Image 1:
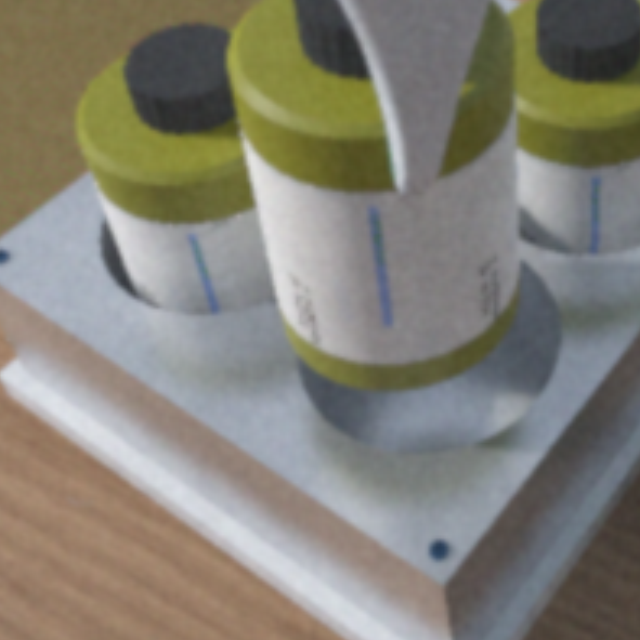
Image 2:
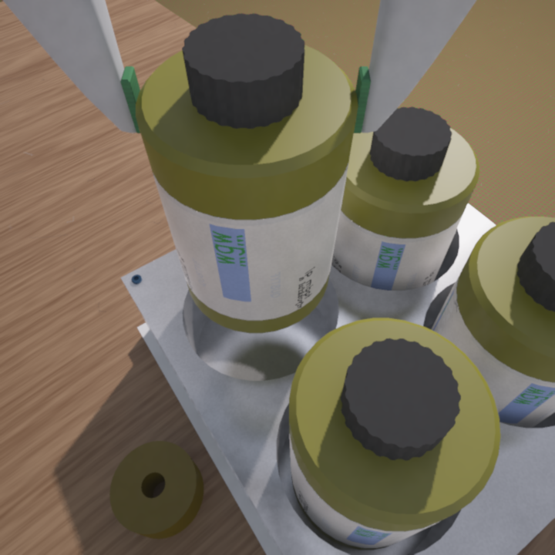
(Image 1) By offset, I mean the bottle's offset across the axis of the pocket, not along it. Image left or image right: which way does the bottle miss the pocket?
Image left
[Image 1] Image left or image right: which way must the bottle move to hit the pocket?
Image right
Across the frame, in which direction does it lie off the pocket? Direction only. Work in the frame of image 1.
left
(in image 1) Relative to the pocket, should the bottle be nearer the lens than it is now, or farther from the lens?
Farther
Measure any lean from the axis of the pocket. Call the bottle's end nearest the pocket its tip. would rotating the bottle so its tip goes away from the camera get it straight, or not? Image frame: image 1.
yes
